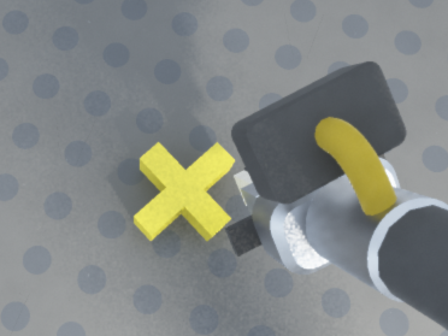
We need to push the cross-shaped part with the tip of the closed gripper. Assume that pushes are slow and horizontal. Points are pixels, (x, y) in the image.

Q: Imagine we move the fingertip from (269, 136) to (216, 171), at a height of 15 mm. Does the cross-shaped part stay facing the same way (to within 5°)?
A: Yes
